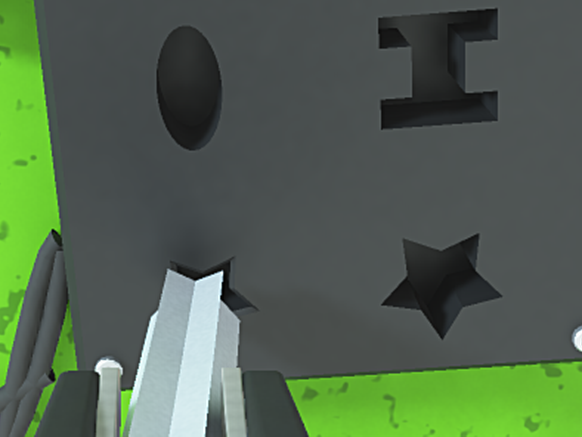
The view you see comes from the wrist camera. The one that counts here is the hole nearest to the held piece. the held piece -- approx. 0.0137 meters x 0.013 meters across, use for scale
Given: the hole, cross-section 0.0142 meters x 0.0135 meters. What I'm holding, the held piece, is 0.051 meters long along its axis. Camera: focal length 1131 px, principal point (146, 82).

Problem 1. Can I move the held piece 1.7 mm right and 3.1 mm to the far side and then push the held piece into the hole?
Not yet. Tilt the held piece's back end 5° right and 4° to the far side, pivoting on its tip. Turn it 4° counterclockwise, as seen from its back end. Then make that move, and push it straight in.
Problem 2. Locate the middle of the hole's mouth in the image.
(206, 299)
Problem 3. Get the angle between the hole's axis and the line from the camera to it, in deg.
28°
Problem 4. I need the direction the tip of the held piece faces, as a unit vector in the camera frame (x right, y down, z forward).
[0.11, -0.23, 0.97]
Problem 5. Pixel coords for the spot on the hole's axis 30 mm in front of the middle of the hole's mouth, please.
(212, 403)
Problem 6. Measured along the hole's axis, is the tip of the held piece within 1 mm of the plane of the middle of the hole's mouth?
no
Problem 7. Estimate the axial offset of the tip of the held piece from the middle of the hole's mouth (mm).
7.7 mm
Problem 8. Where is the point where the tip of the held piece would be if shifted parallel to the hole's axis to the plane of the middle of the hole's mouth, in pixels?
(194, 282)
